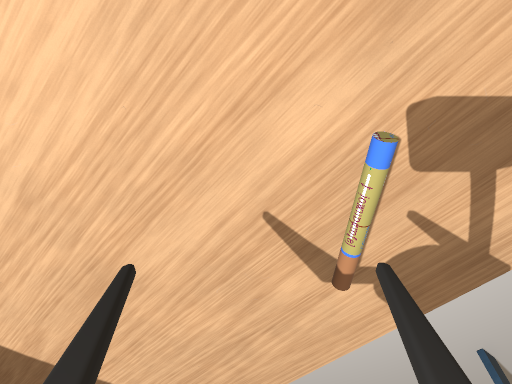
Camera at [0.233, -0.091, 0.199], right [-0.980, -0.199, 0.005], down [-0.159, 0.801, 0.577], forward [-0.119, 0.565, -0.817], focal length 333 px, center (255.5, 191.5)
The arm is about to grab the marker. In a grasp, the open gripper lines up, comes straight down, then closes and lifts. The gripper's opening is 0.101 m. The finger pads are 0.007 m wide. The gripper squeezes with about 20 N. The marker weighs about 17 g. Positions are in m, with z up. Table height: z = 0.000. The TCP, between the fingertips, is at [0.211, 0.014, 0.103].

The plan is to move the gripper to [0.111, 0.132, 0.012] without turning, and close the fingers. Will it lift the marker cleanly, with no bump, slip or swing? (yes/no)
no

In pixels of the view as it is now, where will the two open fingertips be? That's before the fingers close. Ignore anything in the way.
[282, 295] and [397, 294]

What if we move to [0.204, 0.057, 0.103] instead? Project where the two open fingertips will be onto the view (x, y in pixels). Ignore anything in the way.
[149, 329] and [353, 328]

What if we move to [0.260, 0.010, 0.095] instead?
[20, 230] and [262, 229]

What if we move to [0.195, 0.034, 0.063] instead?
[185, 241] and [366, 240]

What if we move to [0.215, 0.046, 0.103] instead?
[126, 313] and [341, 312]

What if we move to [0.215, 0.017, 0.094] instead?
[132, 255] and [358, 254]

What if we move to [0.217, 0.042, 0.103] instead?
[122, 308] and [340, 306]

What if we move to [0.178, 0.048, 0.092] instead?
[207, 305] and [403, 303]
